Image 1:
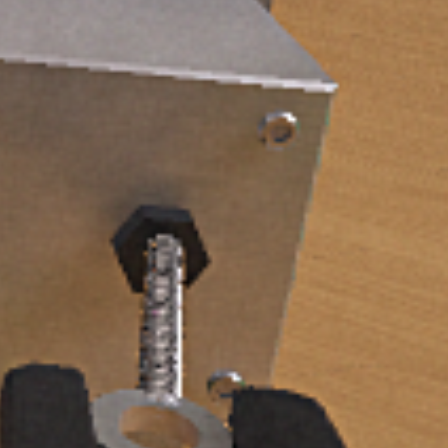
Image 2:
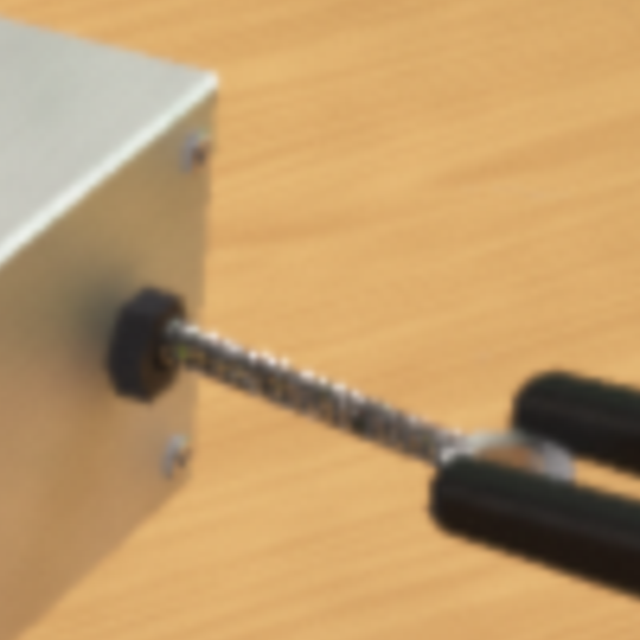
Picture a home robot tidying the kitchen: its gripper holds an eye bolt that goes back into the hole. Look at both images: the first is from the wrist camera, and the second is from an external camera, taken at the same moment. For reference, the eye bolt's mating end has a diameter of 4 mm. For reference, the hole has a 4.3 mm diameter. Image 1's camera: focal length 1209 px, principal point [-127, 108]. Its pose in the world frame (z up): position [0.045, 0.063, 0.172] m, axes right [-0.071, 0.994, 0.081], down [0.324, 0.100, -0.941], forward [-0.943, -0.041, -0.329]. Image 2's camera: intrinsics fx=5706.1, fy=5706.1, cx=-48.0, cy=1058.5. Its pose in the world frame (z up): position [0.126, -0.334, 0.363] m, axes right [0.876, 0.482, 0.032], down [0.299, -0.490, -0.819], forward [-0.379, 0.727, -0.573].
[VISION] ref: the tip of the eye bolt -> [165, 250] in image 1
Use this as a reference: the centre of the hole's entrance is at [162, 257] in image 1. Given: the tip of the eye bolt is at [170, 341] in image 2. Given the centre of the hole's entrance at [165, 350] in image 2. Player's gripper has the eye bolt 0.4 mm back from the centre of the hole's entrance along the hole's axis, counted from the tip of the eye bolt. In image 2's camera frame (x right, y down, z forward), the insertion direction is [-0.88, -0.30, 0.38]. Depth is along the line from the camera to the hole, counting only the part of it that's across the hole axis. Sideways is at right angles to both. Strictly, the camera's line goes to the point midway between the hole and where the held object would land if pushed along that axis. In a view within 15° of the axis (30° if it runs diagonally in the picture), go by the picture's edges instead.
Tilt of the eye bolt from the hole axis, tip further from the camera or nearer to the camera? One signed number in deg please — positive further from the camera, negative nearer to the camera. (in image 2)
9

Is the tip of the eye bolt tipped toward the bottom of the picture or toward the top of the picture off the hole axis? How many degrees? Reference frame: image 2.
up, 5 deg

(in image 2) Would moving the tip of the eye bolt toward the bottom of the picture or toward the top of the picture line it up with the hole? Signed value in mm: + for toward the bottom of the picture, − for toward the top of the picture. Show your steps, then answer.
Tip at [170, 341], hole at [165, 350]
Gap along the axis ≈ 0.4 mm
Pushed straight in, it lands at [166, 340]
Its miss has a component of 10.1 px toward the top of the picture
Scale that way ≈ 10.91 px/mm
Offset = 10.1 / 10.91 = 0.9 mm
Answer: 0.9
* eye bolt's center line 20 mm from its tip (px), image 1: [161, 338]
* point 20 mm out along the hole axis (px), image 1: [195, 351]
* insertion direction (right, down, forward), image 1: [0.07, -0.32, 0.94]
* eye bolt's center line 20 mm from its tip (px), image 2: [346, 411]
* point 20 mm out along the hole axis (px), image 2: [360, 405]
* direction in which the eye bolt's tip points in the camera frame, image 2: [-0.78, -0.38, 0.50]
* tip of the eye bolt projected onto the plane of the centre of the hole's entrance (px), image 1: [164, 249]
